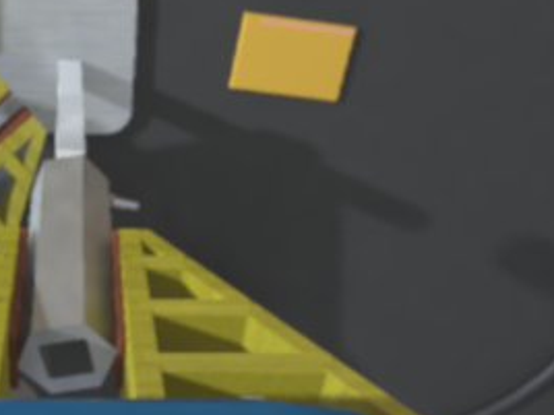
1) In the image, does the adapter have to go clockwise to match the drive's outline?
Yes.
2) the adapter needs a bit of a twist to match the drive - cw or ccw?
cw
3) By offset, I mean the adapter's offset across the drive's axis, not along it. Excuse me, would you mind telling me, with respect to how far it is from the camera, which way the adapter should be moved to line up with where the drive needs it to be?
Farther from the camera
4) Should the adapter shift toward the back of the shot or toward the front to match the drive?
Toward the back
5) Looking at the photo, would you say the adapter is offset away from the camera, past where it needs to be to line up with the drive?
No
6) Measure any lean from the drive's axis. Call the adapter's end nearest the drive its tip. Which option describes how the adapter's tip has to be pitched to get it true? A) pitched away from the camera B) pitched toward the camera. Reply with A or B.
A
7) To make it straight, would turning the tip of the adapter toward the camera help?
No
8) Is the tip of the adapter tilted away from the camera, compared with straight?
No
